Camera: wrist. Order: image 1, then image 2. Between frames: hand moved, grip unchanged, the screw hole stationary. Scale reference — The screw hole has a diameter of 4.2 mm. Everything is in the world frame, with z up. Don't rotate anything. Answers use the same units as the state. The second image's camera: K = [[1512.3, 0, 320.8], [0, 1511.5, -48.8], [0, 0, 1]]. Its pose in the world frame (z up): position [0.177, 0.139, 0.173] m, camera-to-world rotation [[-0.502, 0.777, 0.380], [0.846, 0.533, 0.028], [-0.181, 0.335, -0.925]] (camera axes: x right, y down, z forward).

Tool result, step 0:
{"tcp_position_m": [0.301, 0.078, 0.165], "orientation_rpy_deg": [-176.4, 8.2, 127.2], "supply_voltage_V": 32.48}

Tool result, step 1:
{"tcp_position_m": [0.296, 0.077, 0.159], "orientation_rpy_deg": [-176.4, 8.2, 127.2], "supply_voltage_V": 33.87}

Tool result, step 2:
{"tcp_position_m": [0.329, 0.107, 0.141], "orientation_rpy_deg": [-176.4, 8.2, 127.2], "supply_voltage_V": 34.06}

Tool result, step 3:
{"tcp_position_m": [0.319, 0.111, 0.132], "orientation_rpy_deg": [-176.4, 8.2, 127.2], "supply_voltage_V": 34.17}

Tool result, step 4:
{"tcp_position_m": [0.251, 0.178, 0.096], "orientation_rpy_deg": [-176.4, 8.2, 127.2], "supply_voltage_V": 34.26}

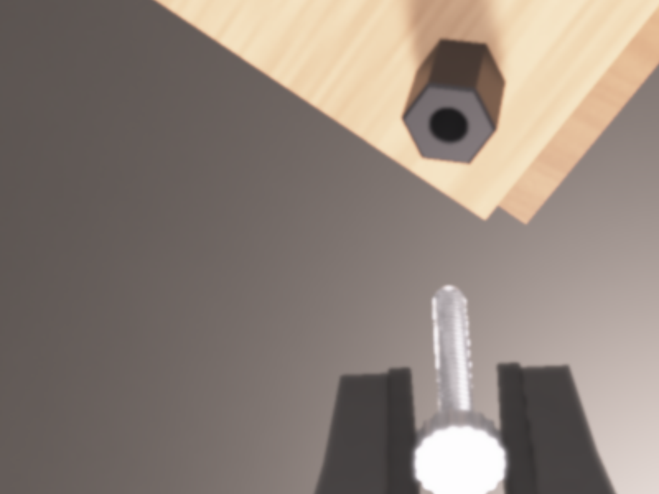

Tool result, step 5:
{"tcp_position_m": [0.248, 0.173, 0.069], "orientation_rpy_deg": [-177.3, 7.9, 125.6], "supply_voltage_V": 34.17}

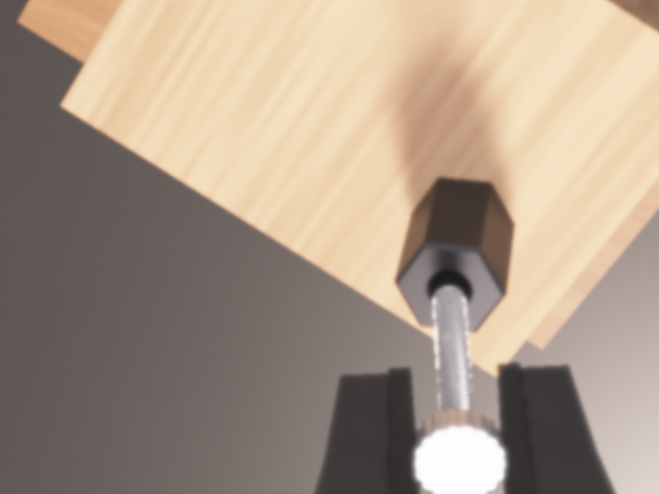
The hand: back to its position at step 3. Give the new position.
[0.319, 0.111, 0.132]
